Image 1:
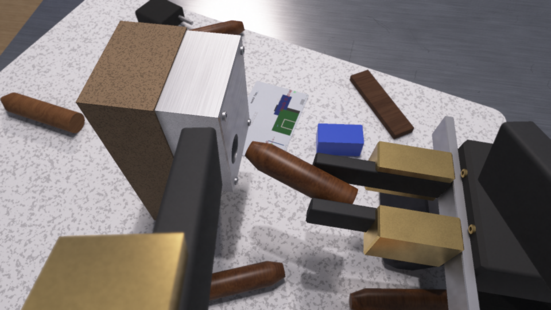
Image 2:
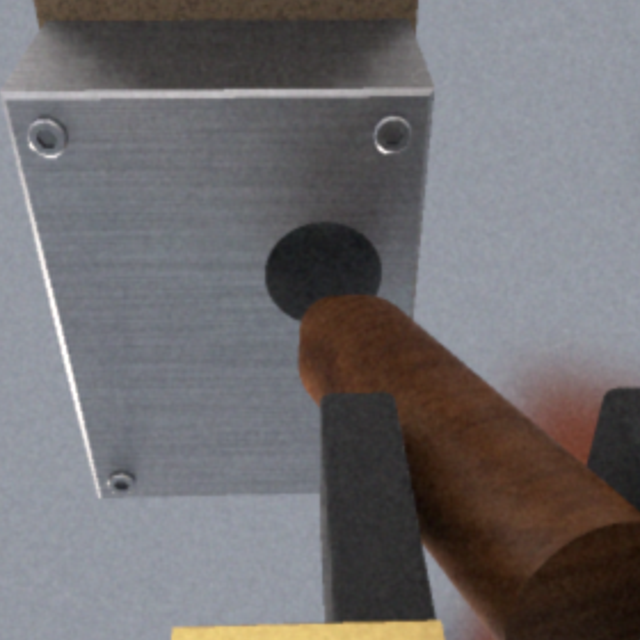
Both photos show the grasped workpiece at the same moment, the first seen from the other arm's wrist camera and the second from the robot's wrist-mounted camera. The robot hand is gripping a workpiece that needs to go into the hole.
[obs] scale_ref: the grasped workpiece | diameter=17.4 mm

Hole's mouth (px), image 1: (234,149)
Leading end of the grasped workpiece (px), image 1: (248,148)
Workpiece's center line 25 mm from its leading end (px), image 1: (286,168)
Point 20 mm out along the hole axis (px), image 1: (268,152)
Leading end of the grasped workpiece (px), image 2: (331,327)
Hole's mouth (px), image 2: (323,276)
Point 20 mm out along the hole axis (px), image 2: (329,352)
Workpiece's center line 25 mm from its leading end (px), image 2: (399,399)
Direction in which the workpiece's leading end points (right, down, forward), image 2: [-0.33, -0.49, 0.81]
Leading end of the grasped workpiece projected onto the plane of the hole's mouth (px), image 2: (328,295)
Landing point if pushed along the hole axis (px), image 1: (234,146)
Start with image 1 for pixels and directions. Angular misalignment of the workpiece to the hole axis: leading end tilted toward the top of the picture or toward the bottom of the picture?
Up
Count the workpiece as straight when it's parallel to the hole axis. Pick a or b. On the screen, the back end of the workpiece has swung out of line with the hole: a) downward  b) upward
a
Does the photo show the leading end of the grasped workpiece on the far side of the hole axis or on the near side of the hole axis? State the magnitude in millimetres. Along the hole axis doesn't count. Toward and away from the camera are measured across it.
Near side, 3 mm
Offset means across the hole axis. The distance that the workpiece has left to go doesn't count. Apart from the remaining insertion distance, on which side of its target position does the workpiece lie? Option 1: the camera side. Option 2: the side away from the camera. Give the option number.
1
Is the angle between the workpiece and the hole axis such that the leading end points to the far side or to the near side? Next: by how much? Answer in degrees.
0 deg
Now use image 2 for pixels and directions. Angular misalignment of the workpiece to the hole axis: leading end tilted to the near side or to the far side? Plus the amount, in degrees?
Far side, 10 deg
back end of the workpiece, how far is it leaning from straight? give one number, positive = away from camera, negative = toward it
-10°
